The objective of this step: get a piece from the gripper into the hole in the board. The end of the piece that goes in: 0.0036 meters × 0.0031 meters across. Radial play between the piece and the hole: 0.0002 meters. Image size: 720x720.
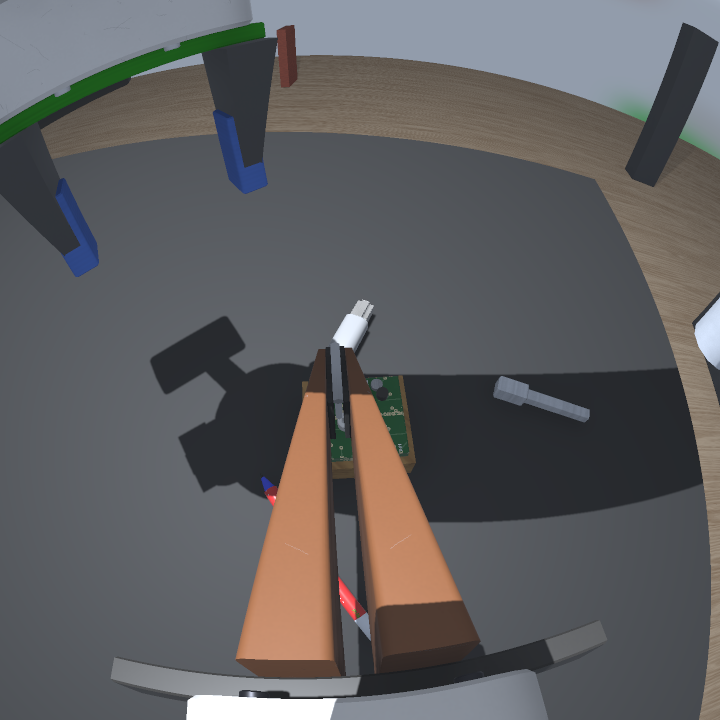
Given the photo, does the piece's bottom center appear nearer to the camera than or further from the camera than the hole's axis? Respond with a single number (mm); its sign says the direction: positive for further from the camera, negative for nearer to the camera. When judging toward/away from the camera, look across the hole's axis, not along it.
-2
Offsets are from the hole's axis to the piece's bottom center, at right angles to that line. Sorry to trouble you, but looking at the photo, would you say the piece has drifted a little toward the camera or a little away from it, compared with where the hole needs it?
toward
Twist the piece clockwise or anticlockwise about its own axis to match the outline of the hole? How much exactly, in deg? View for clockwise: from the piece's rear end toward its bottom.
Can't tell exactly from this view: somewhere between 7.0° clockwise and 28.0° anticlockwise. A closer look or another angle would help.
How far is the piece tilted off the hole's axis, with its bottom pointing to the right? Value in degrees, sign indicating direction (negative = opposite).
0.0
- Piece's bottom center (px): (339, 416)
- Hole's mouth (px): (345, 419)
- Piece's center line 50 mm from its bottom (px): (335, 360)
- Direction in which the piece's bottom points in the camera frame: [-0.02, 0.53, 0.85]
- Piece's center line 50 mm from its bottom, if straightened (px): (335, 360)
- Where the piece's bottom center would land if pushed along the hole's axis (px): (339, 423)
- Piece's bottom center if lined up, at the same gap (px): (345, 412)
